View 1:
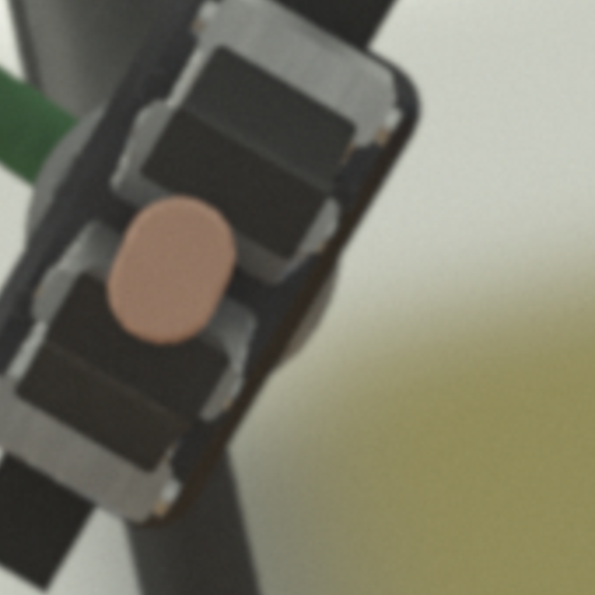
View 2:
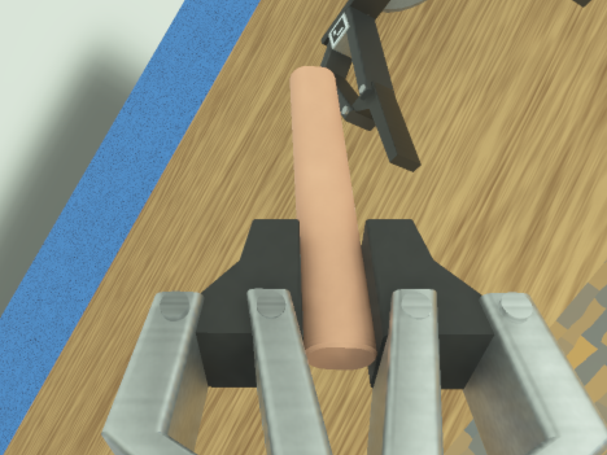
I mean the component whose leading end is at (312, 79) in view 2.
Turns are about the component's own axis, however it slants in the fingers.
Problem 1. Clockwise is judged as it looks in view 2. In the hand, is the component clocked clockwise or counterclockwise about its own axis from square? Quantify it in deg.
7 degrees clockwise

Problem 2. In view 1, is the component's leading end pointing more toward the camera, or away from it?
Toward
